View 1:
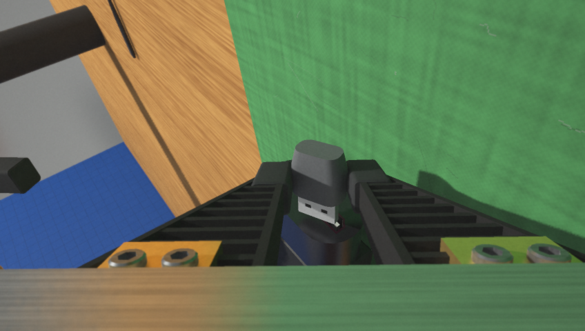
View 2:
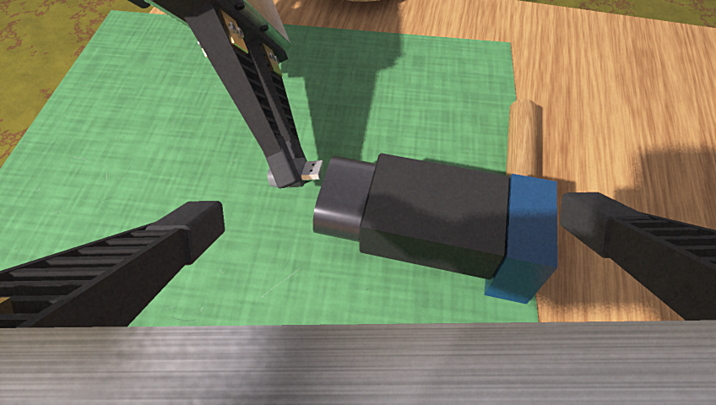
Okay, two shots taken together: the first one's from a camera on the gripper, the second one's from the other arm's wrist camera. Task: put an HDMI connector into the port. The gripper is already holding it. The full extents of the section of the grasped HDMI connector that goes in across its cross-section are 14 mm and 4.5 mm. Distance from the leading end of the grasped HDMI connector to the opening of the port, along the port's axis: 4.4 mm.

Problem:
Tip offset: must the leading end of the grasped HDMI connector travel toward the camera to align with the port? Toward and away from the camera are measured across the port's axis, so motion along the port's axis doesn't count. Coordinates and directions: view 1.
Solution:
no
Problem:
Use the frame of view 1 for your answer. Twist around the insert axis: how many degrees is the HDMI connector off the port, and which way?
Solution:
21.0°, counterclockwise
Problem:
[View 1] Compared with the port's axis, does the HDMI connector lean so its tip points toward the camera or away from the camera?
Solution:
toward
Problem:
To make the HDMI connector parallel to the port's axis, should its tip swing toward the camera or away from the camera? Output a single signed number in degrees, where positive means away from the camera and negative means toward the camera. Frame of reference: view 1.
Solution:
14.2
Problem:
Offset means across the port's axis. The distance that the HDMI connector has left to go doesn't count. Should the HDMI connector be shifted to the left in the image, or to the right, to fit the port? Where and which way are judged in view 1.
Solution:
It should be shifted to the right.
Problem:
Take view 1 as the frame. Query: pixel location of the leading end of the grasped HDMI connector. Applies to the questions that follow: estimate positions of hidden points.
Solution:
(319, 214)
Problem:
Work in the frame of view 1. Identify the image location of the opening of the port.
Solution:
(327, 214)
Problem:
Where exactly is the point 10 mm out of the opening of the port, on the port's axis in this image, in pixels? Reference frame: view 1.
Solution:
(328, 197)
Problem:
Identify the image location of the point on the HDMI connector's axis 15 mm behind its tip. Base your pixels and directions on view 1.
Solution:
(319, 179)
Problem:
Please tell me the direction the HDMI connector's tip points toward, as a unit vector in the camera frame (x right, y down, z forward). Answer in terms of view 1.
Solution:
[0.04, 0.83, 0.55]
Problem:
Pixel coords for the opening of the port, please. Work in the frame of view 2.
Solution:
(329, 178)
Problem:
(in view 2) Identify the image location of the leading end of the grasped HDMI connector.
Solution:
(321, 170)
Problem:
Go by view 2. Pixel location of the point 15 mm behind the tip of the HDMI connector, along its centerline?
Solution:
(292, 172)
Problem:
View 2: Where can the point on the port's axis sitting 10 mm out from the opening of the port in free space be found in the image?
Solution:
(311, 174)
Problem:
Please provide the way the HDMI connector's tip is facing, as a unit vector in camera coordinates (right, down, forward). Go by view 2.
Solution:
[0.99, -0.05, -0.14]
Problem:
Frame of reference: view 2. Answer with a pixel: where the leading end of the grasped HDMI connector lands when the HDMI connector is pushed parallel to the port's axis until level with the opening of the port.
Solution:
(329, 172)
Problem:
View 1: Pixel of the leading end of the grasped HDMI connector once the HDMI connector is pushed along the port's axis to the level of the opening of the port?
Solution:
(319, 221)
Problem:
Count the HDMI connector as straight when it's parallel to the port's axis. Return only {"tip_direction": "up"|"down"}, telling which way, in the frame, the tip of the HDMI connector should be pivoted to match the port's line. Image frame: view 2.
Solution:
{"tip_direction": "down"}
